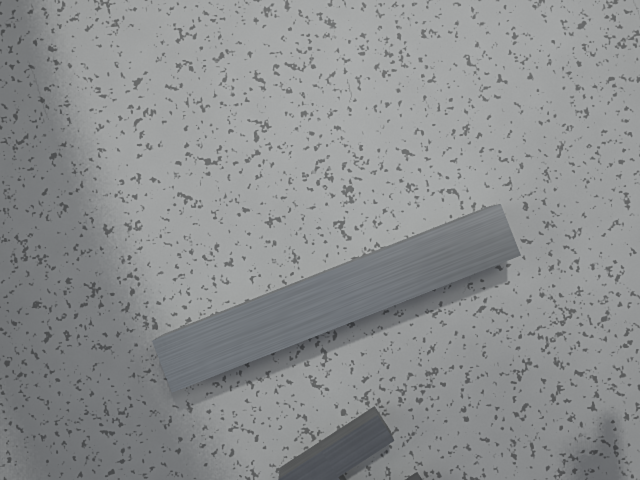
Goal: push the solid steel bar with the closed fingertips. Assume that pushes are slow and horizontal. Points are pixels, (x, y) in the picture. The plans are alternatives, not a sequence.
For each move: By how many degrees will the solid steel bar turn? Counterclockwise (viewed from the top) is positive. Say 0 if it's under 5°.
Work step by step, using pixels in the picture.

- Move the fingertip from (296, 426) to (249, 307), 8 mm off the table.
Center of mass: (335, 296)
Looking along the push, its line passes 42 mm left of the center of mass.
Pushing on the left turns it clockwise.
Answer: -18

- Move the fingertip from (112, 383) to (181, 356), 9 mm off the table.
Center of mass: (335, 296)
The line of the push goes through the center of mass.
That leaves almost no lever to turn it.
Answer: 0
